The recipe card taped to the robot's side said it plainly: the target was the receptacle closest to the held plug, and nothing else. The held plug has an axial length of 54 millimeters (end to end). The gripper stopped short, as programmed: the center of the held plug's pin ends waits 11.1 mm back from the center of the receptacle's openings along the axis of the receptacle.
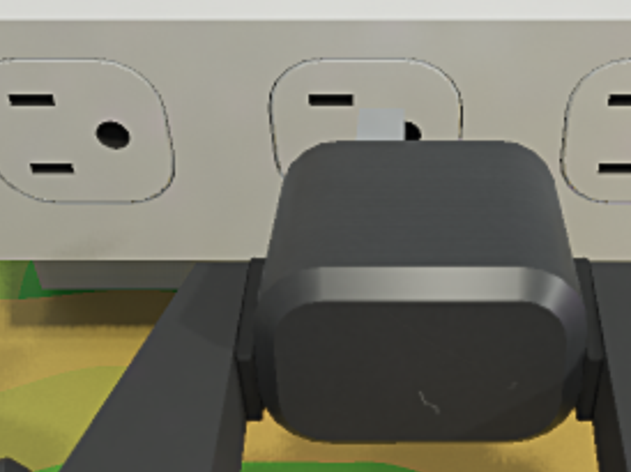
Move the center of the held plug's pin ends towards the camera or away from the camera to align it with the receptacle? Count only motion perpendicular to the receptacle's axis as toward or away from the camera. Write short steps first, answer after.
Leading end at (418,153), receptacle at (366,135)
Gap along the axis ≈ 11.1 mm
Pushed straight in, it lands at (418,109)
Its miss has a component of 27.3 px towards the camera
Scale that way ≈ 5.49 px/mm
Offset = 27.3 / 5.49 = 5.0 mm
Answer: away
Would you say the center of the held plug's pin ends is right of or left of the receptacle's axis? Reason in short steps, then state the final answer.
Leading end at (418,153), receptacle at (366,135)
Gap along the axis ≈ 11.1 mm
Pushed straight in, it lands at (418,109)
Its miss has a component of 50.7 px right
Scale that way ≈ 6.52 px/mm
Offset = 50.7 / 6.52 = 7.8 mm
Answer: right
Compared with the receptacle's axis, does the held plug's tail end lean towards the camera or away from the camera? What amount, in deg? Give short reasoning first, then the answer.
Leading end at (418,153)
50 mm back along its center line: (419,350)
If it were straight, that would be at (417,416)
The difference has a component of 59.8 px towards the camera
At about 6.08 px/mm, that's 59.8 / 6.08 = 9.8 mm
Its tail end leans asin(9.8 / 50) = 11° that way, so its leading end points away from the camera
Answer: 11 deg towards
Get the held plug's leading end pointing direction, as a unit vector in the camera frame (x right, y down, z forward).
[-0.01, -0.57, 0.82]
